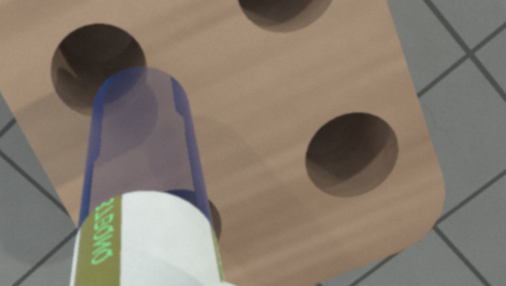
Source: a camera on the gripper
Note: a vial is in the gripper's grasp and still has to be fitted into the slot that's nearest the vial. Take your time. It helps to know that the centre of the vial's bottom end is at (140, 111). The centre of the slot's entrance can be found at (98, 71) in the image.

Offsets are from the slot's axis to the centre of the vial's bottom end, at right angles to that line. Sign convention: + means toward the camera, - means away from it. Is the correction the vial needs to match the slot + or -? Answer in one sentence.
The correction is +.
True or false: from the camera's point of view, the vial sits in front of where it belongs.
False
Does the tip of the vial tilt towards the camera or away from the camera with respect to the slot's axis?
Towards
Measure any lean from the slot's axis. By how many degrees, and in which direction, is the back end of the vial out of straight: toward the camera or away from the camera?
3°, away from the camera
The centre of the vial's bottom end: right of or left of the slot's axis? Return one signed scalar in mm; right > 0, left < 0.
+6.6
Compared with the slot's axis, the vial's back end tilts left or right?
Left
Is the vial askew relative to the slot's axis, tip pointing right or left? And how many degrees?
Right, 3 degrees
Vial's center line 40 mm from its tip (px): (145, 233)
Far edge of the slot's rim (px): (104, 116)
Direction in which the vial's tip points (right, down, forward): [0.05, -0.46, 0.89]
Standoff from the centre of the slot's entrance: 7.0 mm
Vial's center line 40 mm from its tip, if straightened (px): (160, 215)
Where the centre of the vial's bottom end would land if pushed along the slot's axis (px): (138, 98)
